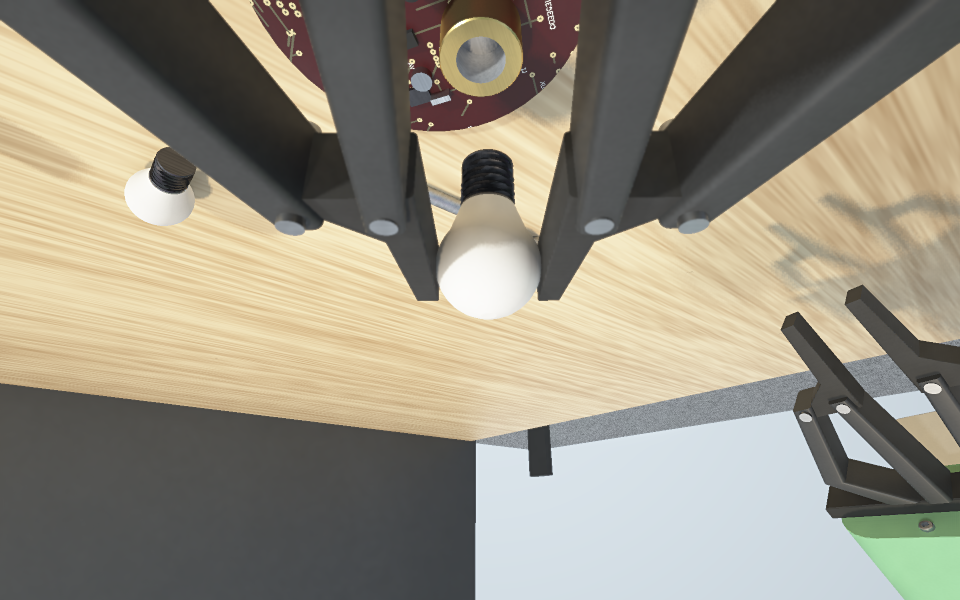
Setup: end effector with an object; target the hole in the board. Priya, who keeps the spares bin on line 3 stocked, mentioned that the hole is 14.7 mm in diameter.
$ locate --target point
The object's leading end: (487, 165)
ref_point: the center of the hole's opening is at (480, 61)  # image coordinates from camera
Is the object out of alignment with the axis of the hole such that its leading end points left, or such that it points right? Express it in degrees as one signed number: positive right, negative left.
0
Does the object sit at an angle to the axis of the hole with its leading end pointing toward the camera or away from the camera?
toward
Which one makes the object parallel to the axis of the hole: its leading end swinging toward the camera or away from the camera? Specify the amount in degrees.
away, 4°
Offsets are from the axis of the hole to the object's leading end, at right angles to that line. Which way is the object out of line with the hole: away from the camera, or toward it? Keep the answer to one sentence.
It is out of line away from the camera.
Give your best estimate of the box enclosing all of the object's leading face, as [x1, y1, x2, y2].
[461, 147, 512, 181]
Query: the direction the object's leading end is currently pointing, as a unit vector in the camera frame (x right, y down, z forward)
[0.00, -0.92, 0.38]
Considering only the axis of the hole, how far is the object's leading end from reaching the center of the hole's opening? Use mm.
38 mm
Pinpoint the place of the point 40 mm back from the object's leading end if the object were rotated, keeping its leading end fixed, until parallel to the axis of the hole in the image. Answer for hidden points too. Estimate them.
(488, 301)
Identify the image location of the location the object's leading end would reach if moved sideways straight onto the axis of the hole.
(480, 157)
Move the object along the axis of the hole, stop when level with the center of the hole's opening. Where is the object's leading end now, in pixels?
(486, 70)
